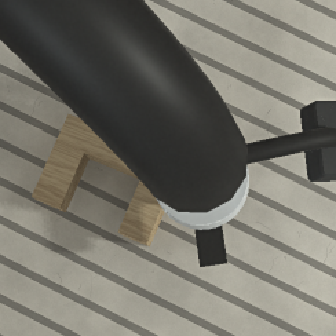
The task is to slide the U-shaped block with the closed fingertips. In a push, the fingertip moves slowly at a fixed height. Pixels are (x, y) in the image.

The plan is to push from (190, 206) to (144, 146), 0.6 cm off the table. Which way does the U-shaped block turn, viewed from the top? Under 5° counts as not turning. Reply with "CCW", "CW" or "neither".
CCW
